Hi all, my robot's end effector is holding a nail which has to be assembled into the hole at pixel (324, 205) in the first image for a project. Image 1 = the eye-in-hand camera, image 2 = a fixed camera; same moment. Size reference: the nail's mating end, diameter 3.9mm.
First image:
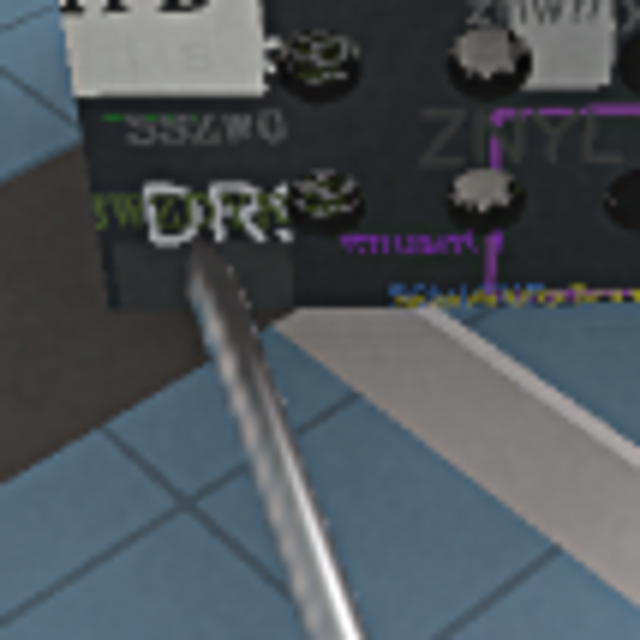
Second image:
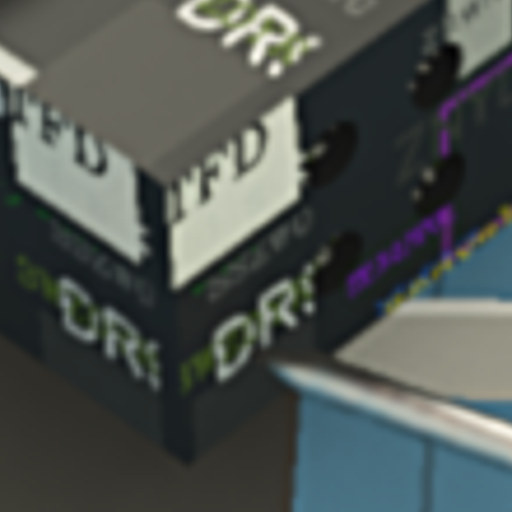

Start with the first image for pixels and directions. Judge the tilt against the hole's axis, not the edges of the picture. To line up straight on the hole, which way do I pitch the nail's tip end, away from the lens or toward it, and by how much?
Toward the lens, 2°
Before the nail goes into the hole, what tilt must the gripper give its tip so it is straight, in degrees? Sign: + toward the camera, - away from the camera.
+2°
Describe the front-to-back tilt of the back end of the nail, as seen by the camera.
Leaning toward the camera
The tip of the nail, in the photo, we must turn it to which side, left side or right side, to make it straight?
right
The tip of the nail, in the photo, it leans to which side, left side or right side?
left
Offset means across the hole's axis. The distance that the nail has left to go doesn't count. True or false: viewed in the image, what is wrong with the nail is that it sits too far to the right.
False
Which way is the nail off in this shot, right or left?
It's off to the left.
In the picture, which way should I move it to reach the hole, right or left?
right
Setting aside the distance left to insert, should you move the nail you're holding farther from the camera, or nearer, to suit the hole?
Nearer
